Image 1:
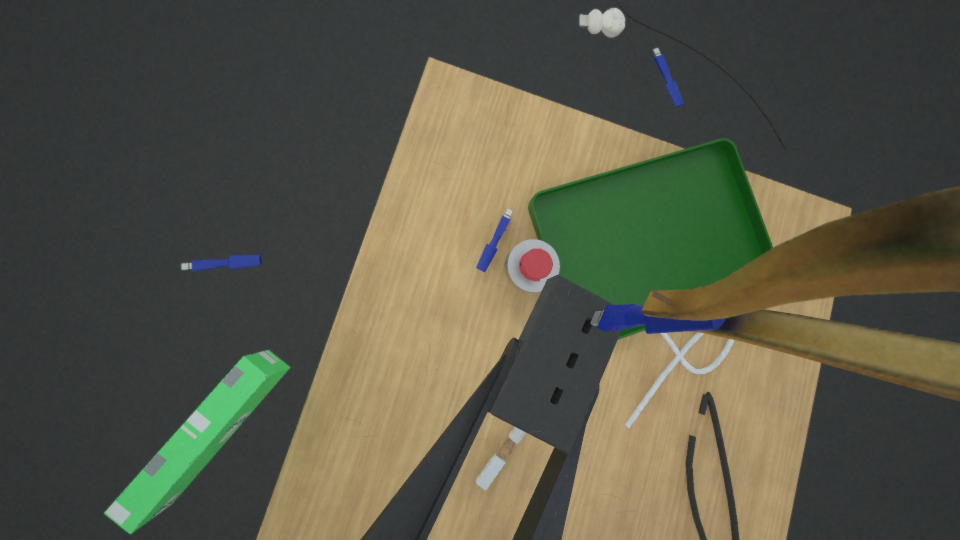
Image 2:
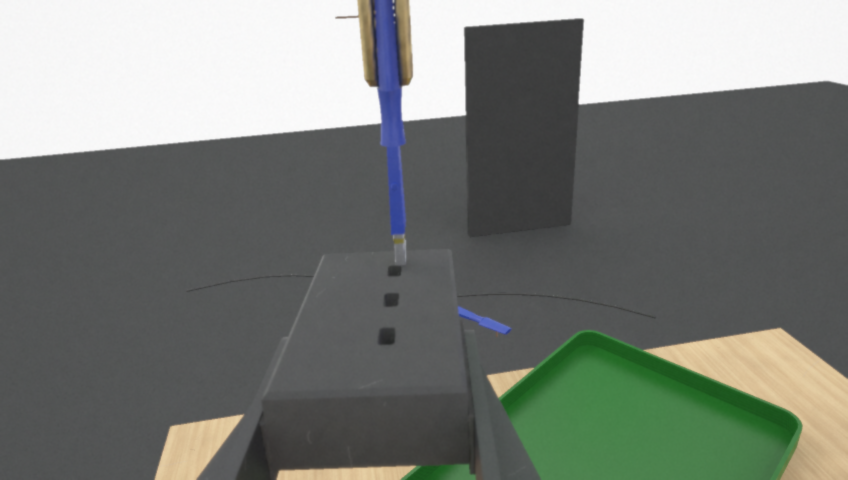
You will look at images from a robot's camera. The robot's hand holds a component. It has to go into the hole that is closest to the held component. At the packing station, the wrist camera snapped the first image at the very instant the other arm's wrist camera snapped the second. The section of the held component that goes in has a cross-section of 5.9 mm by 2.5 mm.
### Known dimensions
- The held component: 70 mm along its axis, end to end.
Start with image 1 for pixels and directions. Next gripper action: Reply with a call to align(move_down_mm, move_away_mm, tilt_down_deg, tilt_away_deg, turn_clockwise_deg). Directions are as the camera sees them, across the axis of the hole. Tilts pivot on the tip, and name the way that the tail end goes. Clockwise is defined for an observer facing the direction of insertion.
align(2.6, -3.3, 0, 0, 0)
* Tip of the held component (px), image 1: [595, 318]
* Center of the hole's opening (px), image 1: [587, 325]
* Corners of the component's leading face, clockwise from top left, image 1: [595, 311], [600, 314], [595, 326], [589, 323]
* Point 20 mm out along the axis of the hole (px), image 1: [610, 324]
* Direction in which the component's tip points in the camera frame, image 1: [-0.14, 0.16, 0.98]
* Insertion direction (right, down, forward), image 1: [-0.14, 0.16, 0.98]
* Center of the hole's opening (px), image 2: [394, 270]
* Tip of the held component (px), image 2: [400, 260]
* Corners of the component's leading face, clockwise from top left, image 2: [396, 256], [406, 256], [405, 265], [395, 265]
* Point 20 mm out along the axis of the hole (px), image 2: [389, 192]
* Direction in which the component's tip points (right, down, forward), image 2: [0.05, 0.93, 0.37]
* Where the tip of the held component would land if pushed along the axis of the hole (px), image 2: [401, 264]
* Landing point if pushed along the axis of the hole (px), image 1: [594, 318]

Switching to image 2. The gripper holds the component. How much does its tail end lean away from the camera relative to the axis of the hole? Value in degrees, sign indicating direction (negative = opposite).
-0.3

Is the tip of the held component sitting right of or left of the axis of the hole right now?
Right

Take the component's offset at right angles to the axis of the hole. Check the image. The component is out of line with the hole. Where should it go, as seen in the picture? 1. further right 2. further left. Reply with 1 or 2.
2
